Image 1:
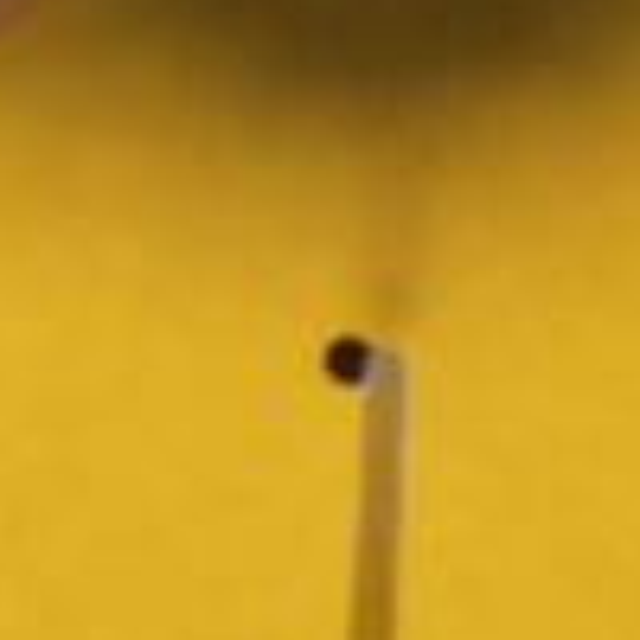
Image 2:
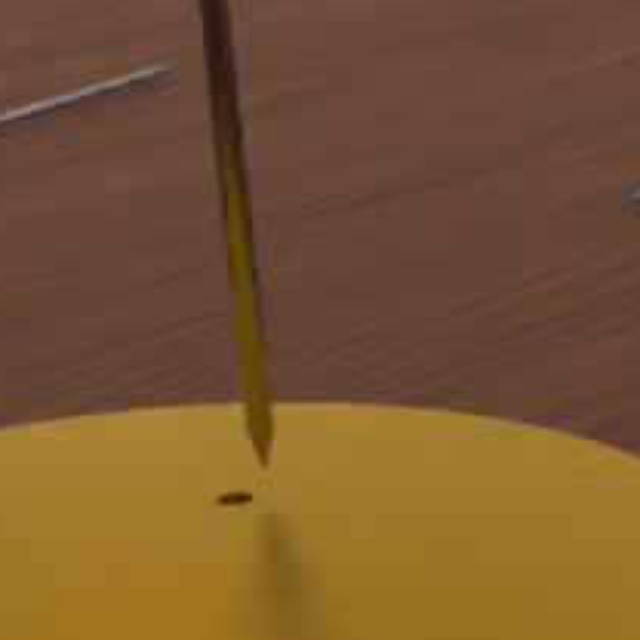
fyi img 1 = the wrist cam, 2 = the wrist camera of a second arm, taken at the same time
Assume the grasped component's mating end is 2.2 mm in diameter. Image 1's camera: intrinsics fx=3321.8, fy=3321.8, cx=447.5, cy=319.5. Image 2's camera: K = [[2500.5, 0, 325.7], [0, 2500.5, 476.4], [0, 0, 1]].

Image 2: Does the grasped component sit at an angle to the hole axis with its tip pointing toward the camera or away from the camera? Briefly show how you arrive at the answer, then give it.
If it were straight, the grasped component would be seen about 71° from end-on
It's seen about 69° from end-on
Its rear end leans 71 - 69 = 2° toward the camera, so its tip points away from the camera
Answer: Away

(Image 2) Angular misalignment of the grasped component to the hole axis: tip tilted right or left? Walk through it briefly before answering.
Tip at [264, 468]
30 mm back along its center line: [224, 97]
If it were straight, that would be at [234, 94]
The difference has a component of 10.6 px left
At about 13.25 px/mm, that's 10.6 / 13.25 = 0.8 mm
Its rear end leans asin(0.8 / 30) = 2° that way, so its tip points right
Answer: Right
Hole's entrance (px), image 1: [349, 361]
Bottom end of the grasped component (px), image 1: [387, 347]
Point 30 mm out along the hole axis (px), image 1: [332, 534]
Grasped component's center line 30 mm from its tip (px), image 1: [376, 547]
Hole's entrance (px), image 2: [235, 498]
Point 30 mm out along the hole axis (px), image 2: [203, 128]
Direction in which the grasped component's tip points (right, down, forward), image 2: [0.09, 0.93, 0.36]
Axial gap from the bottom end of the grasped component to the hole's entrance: 2.4 mm
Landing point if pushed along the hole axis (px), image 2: [267, 496]
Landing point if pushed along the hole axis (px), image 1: [387, 336]

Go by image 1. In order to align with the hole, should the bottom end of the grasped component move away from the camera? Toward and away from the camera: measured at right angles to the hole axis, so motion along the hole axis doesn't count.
Yes

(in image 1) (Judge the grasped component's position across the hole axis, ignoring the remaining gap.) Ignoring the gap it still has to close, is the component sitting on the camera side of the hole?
Yes
